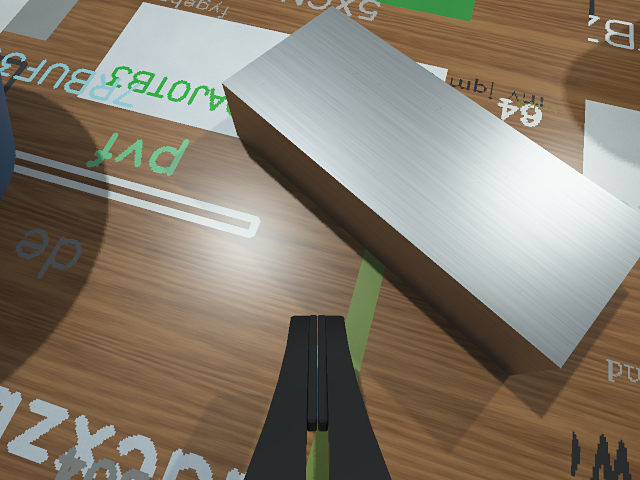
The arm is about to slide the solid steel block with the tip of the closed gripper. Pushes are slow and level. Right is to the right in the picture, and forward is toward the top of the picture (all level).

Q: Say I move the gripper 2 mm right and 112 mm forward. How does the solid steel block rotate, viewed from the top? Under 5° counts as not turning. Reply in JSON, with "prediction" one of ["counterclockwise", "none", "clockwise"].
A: {"prediction": "clockwise"}

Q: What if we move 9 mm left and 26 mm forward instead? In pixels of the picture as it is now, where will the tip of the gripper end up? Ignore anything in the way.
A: (291, 242)
